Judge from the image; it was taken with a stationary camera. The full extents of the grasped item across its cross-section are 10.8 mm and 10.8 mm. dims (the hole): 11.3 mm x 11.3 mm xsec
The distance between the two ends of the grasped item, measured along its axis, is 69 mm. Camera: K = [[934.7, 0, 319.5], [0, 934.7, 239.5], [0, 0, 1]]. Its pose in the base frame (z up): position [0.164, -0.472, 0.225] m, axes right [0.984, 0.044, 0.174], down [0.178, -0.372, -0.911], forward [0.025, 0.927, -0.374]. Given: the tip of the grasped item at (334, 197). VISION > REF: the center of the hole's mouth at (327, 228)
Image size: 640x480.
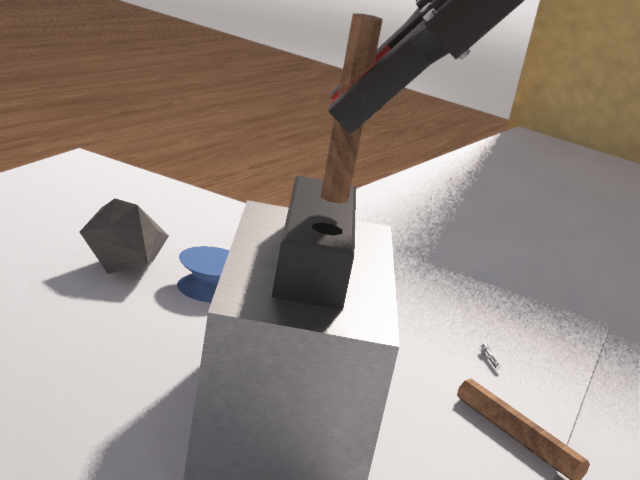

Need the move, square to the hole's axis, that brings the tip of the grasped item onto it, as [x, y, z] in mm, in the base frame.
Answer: [-0.9, -16.5, 0.0]

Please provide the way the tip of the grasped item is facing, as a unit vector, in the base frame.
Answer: [0.01, 0.00, -1.00]

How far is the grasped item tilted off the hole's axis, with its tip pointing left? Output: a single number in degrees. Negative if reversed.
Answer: -1

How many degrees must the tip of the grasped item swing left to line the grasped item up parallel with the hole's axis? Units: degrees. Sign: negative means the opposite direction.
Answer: 1

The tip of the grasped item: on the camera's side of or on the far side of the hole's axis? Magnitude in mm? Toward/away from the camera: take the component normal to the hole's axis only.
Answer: 17 mm to the far side

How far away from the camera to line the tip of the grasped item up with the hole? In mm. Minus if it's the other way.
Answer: -17

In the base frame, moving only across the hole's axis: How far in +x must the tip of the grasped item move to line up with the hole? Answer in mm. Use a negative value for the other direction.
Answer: -1

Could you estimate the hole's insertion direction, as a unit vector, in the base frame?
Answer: [0.00, 0.00, -1.00]

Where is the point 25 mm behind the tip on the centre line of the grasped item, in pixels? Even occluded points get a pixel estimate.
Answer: (345, 135)

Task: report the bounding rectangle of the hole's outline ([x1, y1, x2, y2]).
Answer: [312, 222, 342, 235]

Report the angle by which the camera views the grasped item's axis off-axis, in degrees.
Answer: 71

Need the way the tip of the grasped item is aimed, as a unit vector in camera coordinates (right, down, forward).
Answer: [-0.16, 0.91, 0.38]

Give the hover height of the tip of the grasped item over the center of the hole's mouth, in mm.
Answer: 7

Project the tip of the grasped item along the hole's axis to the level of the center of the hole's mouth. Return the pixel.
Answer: (331, 213)
